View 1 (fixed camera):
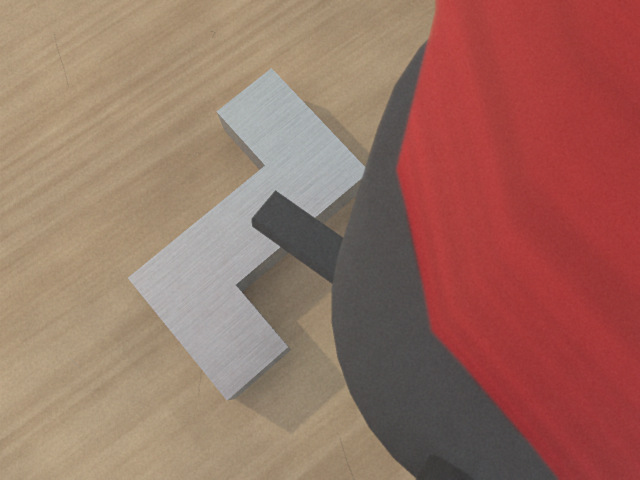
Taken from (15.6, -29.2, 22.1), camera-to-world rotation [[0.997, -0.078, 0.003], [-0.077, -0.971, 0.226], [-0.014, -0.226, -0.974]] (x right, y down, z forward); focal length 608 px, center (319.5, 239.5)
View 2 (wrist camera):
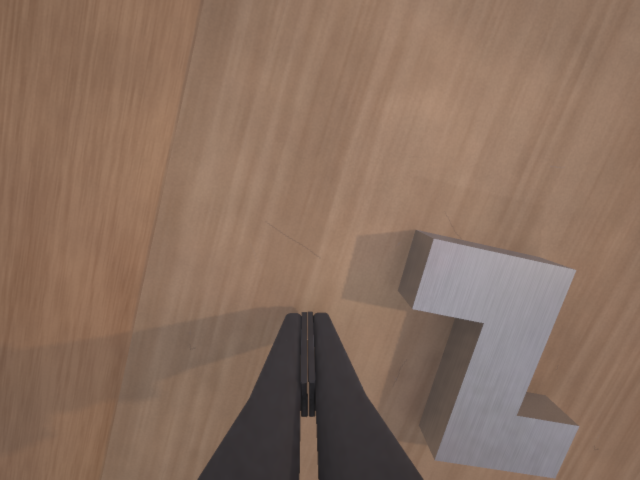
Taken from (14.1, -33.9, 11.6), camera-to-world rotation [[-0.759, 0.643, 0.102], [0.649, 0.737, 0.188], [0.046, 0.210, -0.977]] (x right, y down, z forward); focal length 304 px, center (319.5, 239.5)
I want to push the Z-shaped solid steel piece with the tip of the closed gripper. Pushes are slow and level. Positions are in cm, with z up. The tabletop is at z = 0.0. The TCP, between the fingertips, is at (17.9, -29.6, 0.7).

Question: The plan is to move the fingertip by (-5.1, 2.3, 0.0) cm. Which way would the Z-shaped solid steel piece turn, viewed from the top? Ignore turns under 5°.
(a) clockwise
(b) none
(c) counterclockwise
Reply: a

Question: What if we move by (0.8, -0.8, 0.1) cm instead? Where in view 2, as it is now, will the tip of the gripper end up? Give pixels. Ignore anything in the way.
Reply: (278, 325)

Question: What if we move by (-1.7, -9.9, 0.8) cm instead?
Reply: (132, 75)
